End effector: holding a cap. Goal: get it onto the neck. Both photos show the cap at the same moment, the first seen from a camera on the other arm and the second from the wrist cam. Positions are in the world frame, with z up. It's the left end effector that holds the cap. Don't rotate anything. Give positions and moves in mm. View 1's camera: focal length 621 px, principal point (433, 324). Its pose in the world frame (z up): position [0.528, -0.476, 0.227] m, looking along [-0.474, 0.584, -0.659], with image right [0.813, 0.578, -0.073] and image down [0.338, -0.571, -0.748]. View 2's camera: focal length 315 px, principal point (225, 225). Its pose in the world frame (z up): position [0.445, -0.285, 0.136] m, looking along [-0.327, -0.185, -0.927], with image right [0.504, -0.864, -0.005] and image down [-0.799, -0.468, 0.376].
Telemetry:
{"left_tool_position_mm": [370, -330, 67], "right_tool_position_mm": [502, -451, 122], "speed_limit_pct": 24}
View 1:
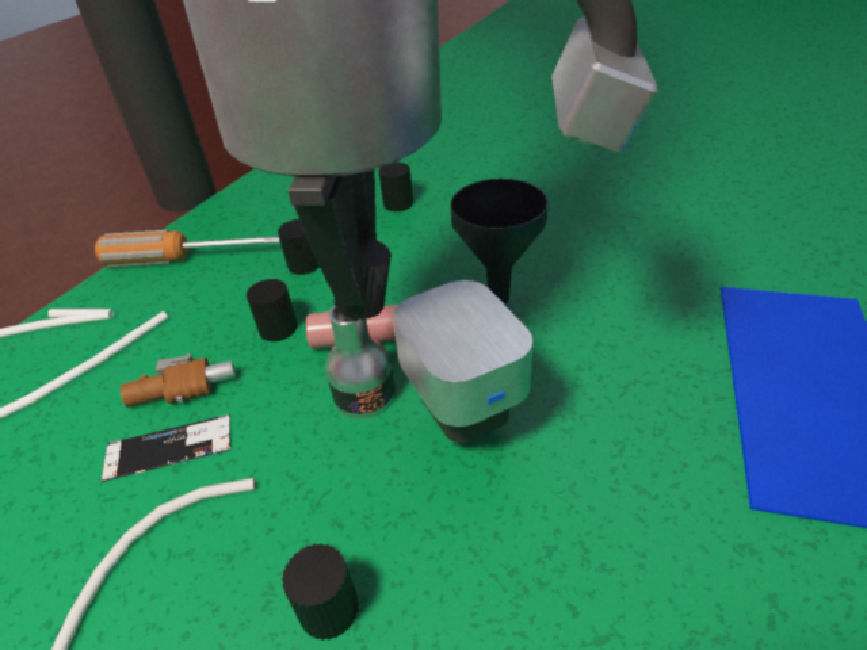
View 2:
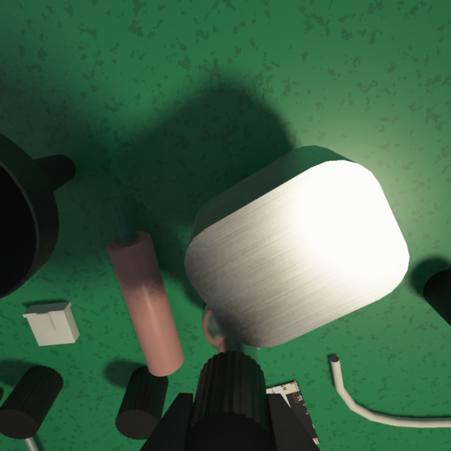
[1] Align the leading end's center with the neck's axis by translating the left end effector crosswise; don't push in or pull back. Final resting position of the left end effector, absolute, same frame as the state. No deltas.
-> [366, -335, 67]

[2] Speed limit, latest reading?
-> 24%
